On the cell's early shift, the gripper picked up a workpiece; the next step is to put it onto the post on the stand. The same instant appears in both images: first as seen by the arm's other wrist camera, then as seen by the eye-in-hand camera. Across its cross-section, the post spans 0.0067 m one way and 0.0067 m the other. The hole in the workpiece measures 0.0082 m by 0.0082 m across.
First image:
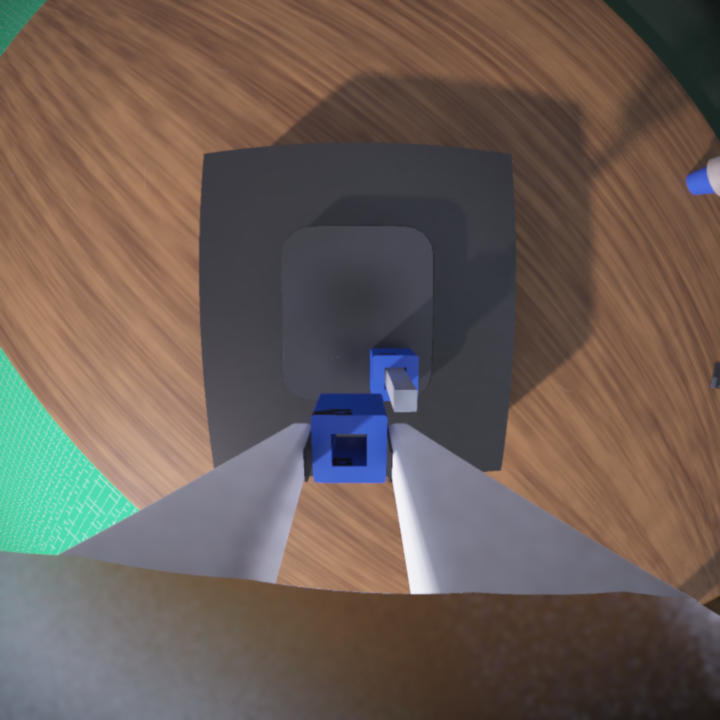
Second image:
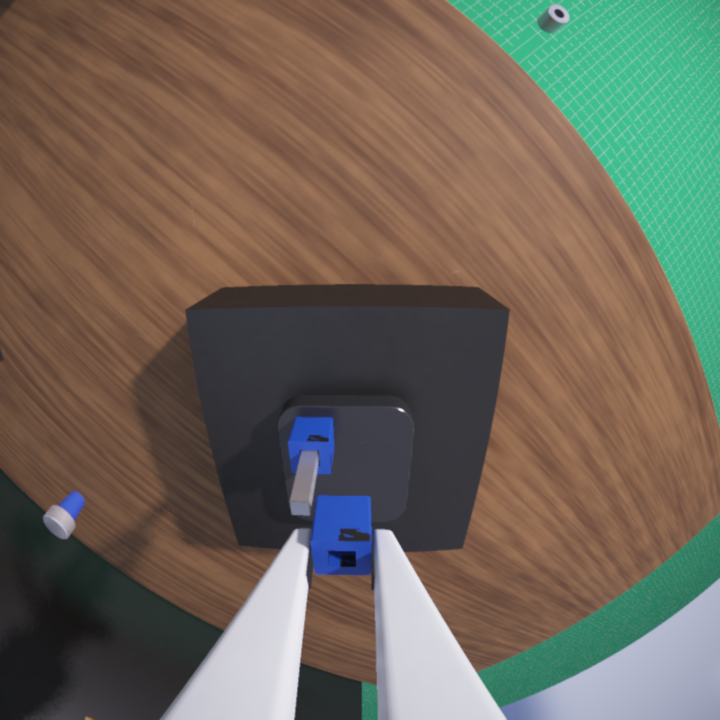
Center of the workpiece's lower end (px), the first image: (351,422)
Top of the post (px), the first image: (405,401)
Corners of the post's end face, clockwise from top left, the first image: (394,390), (417,389), (416,411), (394,411)
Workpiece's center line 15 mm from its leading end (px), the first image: (349,443)
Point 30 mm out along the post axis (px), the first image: (423,438)
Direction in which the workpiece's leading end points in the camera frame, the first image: [0.00, -0.17, 0.99]
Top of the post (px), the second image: (299,508)
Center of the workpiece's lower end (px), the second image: (343,513)
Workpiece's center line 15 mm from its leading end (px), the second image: (342,548)
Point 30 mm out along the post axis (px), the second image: (287,576)
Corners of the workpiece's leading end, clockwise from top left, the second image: (316,494), (370,495), (369,530), (319,529)
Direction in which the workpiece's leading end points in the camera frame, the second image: [0.00, -0.38, 0.92]
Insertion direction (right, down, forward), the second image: [0.01, -0.38, 0.92]
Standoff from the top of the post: 6.1 mm
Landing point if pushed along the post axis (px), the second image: (344,501)
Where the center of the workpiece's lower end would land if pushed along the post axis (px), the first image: (351,416)

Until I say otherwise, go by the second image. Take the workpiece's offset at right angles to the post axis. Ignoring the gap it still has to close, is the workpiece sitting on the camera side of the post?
Yes

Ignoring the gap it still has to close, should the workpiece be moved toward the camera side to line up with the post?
No

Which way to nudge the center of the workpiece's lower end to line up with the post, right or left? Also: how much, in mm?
Left, 15.1 mm

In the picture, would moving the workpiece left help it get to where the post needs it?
Yes

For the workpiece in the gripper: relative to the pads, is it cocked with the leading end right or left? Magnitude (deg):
0.0°

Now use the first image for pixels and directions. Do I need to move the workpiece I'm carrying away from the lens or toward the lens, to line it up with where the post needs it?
I need to move it toward the lens.

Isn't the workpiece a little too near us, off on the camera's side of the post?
No
